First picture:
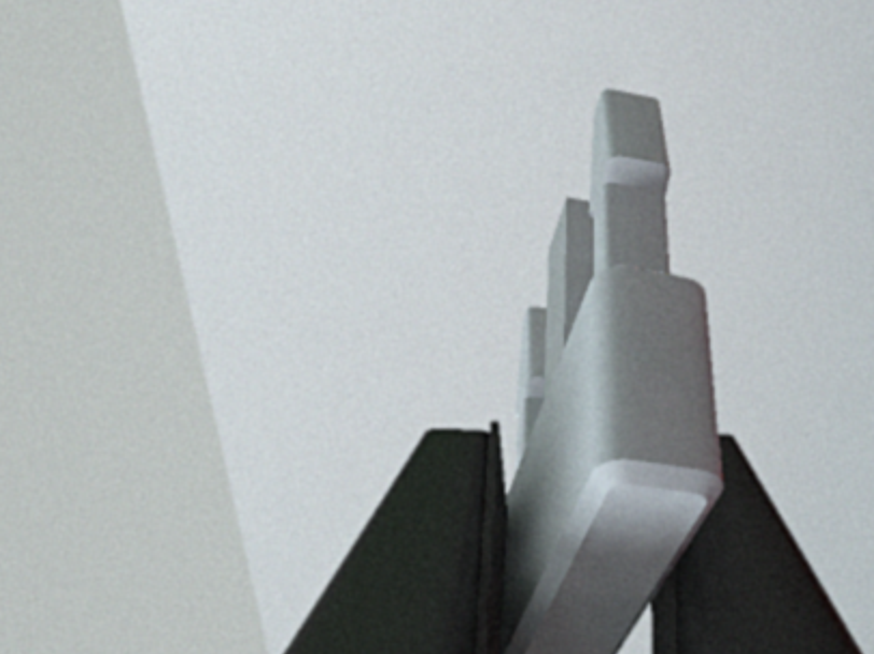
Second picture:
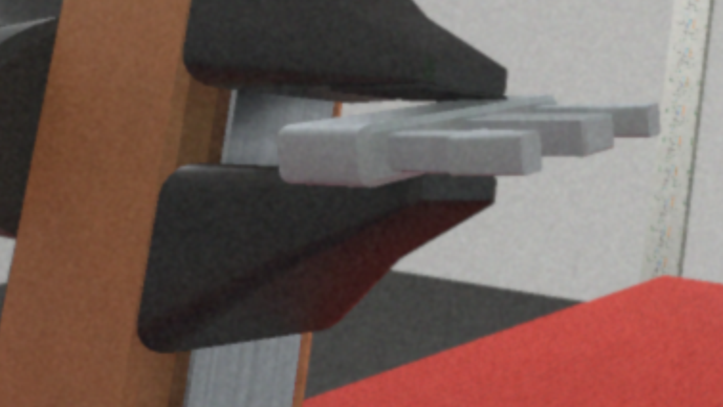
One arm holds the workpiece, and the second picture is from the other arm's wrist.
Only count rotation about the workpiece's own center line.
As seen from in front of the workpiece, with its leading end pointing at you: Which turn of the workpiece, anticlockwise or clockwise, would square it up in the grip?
Clockwise

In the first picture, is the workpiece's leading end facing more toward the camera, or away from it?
Away

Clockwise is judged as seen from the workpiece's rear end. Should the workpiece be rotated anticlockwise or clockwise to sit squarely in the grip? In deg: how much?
14° anticlockwise
